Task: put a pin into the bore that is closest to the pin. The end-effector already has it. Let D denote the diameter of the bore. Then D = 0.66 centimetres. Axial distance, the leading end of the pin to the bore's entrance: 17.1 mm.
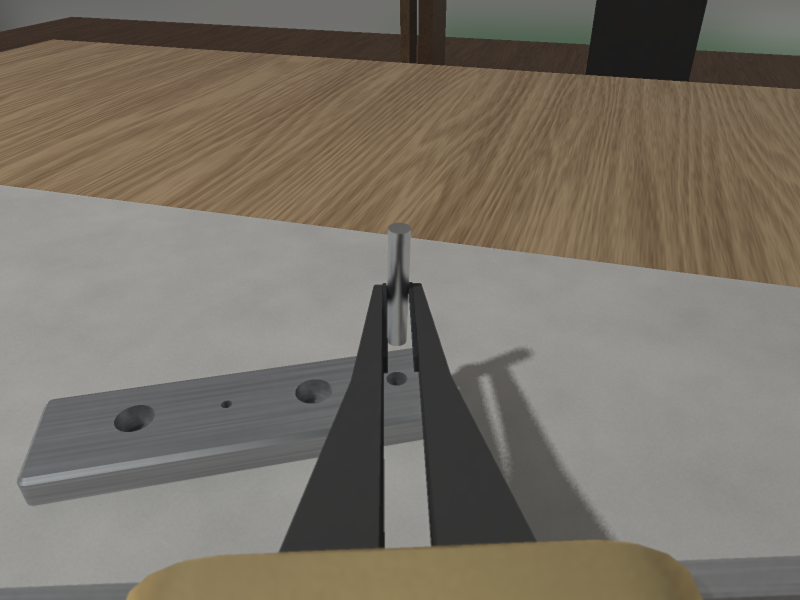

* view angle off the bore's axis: 50°
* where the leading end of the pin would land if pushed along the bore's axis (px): x=397, y=384
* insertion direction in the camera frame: [0.01, 0.84, 0.54]
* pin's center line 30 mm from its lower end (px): x=398, y=252
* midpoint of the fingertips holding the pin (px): x=397, y=290
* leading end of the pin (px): x=396, y=339
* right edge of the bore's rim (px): x=407, y=378
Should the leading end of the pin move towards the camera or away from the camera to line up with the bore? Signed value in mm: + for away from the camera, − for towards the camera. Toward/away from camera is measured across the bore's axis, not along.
3
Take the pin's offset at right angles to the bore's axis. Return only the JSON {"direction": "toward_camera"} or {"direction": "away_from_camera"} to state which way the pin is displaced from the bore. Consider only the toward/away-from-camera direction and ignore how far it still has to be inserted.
{"direction": "toward_camera"}
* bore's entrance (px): x=396, y=378
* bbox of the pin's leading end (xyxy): [386, 333, 406, 346]
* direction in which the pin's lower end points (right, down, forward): [-0.02, 0.81, 0.58]
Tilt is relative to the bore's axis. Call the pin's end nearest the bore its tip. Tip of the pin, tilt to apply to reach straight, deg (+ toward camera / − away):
3°
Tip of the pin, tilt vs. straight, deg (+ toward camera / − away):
-3°
